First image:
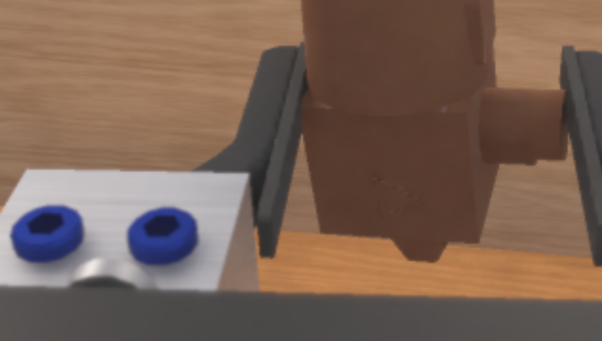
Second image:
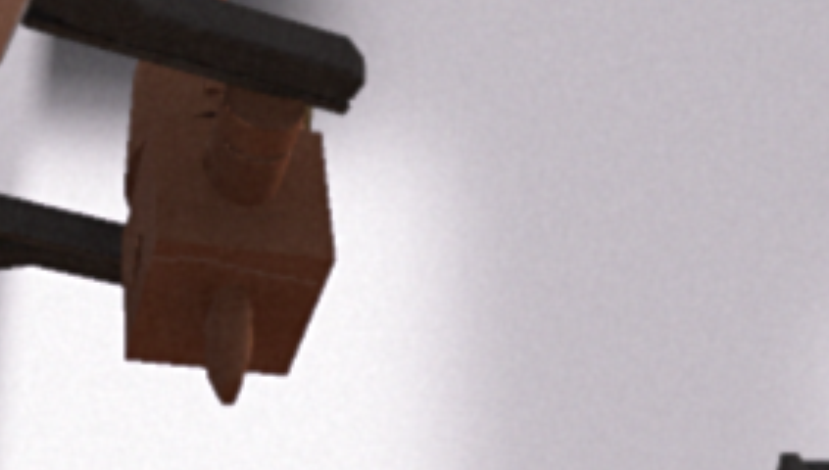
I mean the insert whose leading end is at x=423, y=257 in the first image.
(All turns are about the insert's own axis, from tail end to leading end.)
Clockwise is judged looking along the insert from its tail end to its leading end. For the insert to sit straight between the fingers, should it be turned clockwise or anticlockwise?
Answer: Anticlockwise
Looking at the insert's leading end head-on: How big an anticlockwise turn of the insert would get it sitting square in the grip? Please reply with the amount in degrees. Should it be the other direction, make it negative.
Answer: -11
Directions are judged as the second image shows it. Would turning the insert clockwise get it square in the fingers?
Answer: Yes
